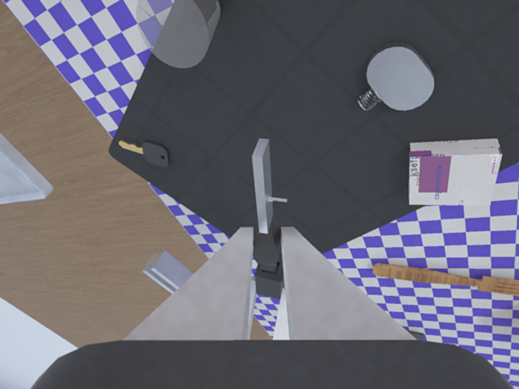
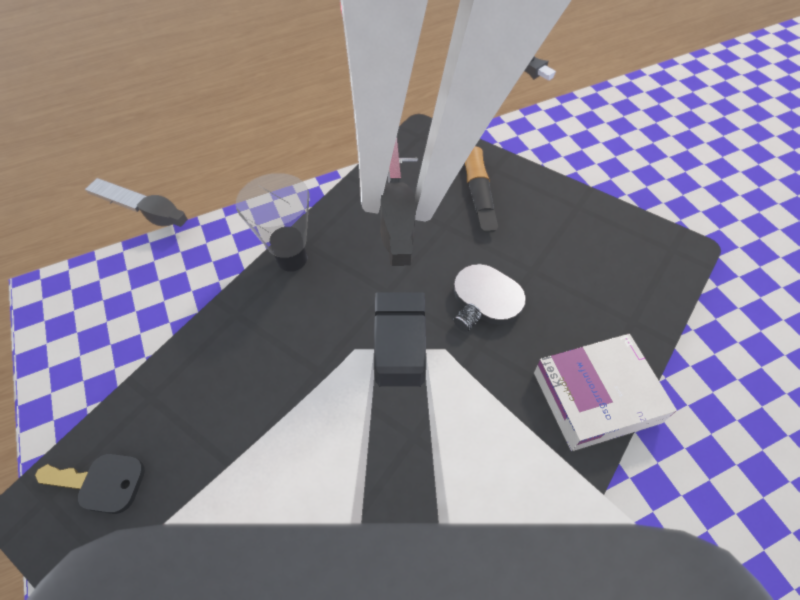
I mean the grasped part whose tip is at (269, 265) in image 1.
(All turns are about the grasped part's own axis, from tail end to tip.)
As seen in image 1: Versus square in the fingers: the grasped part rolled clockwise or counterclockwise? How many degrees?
clockwise, 13°

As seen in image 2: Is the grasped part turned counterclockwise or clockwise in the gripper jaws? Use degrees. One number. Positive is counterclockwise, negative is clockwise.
13

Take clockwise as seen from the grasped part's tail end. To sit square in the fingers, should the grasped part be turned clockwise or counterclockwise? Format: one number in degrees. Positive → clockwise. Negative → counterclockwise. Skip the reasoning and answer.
-13

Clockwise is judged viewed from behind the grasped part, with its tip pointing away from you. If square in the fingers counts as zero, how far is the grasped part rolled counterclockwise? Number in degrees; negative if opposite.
-13
